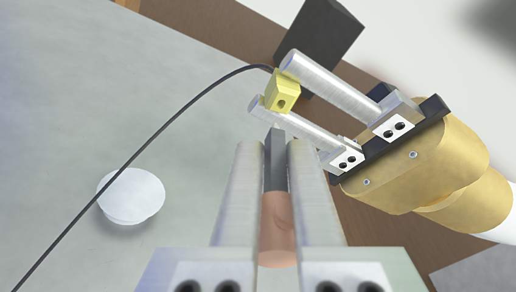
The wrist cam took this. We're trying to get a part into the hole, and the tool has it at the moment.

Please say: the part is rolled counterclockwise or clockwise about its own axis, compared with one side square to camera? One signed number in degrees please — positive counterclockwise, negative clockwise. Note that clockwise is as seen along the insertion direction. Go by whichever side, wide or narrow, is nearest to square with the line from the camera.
-21
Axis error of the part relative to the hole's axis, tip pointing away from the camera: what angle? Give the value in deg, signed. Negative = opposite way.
1
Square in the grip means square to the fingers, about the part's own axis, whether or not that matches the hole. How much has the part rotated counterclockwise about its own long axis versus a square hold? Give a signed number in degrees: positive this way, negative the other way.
-21
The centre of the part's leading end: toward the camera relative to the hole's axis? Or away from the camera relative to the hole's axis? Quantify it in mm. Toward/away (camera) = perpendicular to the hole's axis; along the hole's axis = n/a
away, 4.0 mm
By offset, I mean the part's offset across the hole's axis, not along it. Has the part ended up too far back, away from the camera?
Yes
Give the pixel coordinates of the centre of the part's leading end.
[274, 125]
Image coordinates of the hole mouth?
[280, 104]
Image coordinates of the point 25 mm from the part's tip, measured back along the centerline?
[275, 163]
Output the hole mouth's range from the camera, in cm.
13.8 cm
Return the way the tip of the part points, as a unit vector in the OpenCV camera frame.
[0.02, -0.74, 0.67]
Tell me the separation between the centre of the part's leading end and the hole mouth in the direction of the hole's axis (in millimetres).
11.0 mm
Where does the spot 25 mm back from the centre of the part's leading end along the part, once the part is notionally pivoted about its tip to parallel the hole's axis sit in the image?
[276, 163]
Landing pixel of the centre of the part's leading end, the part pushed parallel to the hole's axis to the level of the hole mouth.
[273, 110]
